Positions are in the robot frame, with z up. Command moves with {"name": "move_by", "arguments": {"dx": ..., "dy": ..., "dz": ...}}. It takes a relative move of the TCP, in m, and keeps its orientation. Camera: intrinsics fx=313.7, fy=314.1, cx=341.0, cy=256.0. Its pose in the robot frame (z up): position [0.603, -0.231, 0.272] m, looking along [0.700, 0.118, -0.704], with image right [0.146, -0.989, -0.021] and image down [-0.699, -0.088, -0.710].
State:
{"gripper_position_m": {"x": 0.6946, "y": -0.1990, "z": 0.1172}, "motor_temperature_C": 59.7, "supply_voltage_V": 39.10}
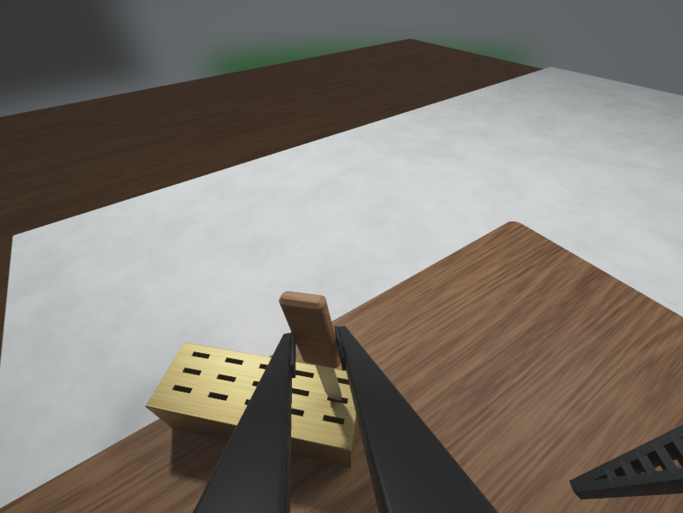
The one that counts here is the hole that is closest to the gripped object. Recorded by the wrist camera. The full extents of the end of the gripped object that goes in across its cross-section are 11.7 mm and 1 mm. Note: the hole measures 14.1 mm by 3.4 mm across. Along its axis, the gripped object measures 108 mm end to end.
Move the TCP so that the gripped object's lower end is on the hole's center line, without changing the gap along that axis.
{"name": "move_by", "arguments": {"dx": 0.0003, "dy": -0.0014, "dz": 0.0000}}
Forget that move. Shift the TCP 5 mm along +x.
{"name": "move_by", "arguments": {"dx": 0.0050, "dy": 0.0000, "dz": 0.0000}}
